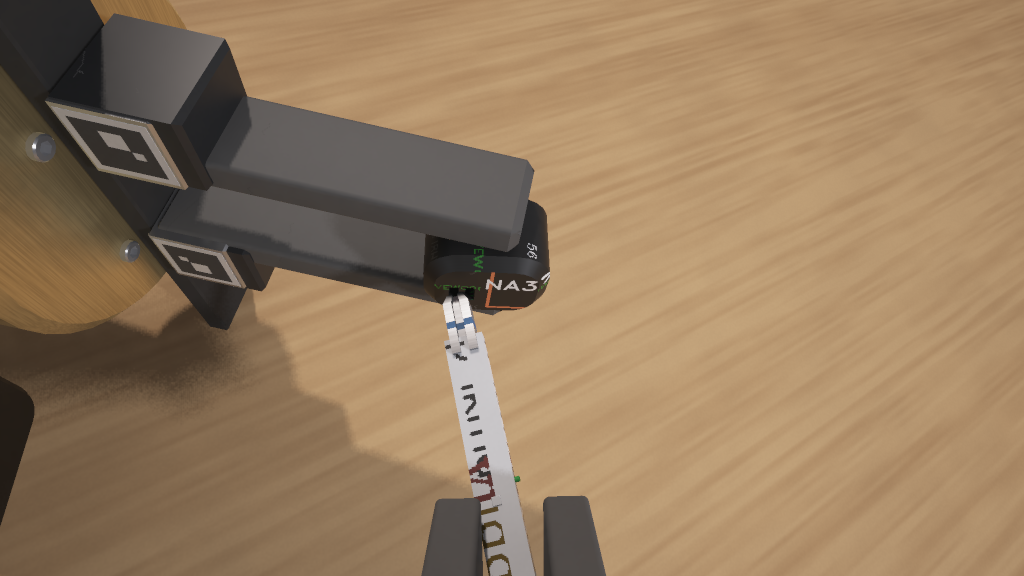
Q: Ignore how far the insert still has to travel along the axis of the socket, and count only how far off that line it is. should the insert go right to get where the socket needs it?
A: yes
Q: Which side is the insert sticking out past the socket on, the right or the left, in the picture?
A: left
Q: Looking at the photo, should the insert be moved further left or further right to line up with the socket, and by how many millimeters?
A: Further right, 1.1 mm
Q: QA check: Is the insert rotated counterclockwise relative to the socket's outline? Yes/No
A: Yes
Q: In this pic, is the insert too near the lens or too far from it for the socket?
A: Too near
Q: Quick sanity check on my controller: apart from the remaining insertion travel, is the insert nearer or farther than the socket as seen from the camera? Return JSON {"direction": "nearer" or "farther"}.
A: {"direction": "nearer"}
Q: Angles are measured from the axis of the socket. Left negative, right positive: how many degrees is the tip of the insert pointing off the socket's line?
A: -11.9°
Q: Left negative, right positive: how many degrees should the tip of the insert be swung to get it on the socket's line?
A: 11.9°
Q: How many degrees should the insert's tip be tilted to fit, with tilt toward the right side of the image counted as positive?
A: 11.9°
